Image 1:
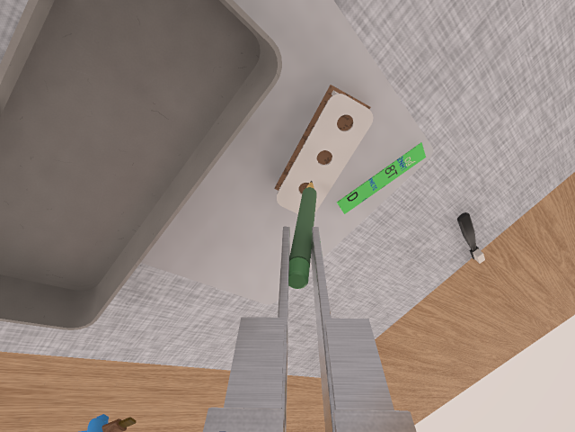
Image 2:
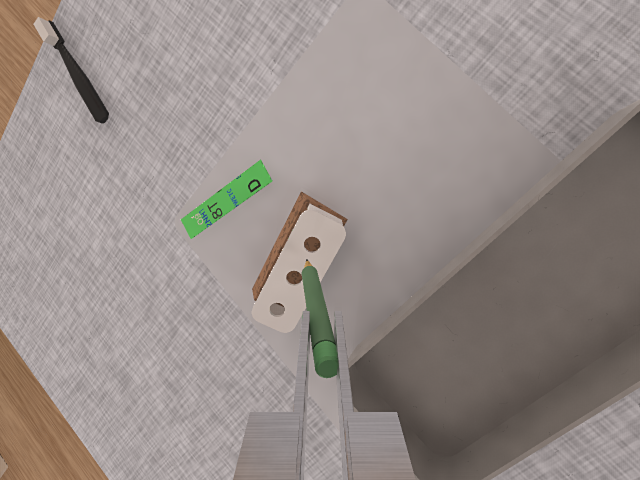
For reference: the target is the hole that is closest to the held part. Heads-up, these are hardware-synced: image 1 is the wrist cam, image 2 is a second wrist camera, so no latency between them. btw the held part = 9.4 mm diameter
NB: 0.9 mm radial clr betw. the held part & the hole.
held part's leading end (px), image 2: (306,259)
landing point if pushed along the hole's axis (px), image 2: (307,257)
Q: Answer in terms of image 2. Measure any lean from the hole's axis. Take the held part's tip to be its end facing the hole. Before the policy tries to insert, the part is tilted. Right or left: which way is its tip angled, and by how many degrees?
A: Left, 6 degrees
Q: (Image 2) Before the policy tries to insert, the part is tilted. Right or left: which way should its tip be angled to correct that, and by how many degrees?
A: Right, 6 degrees
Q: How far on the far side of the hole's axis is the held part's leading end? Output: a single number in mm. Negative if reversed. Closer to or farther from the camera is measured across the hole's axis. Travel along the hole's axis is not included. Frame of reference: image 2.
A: 8.9
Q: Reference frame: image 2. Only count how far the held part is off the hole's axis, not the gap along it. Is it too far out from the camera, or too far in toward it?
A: Too far out from the camera, 8.9 mm.
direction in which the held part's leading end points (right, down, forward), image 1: [0.12, -0.46, 0.88]
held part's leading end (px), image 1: (311,181)
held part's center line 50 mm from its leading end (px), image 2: (313,293)
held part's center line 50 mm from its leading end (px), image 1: (306,213)
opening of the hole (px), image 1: (306,189)
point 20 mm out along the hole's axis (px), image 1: (307,201)
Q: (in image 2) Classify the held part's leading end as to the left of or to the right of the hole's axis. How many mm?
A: left, 2.6 mm
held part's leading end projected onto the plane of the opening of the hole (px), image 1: (311,178)
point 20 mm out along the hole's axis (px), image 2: (311,254)
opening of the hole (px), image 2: (312,244)
